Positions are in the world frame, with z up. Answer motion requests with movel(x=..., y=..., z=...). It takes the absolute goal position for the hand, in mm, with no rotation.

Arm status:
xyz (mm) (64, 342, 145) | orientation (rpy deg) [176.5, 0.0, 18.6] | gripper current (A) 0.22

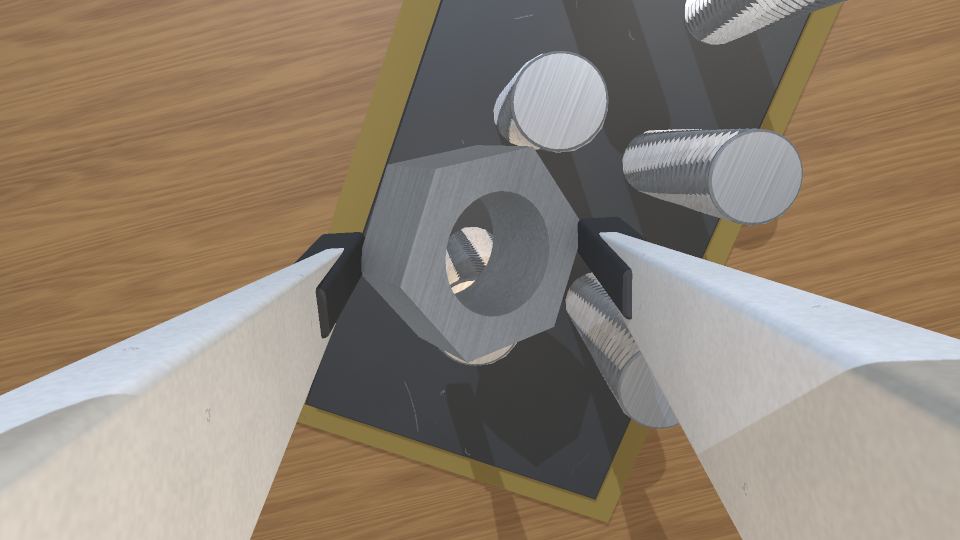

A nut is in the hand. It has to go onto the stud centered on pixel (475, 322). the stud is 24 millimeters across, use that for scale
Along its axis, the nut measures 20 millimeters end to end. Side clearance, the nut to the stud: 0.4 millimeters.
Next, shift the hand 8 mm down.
movel(x=64, y=342, z=137)
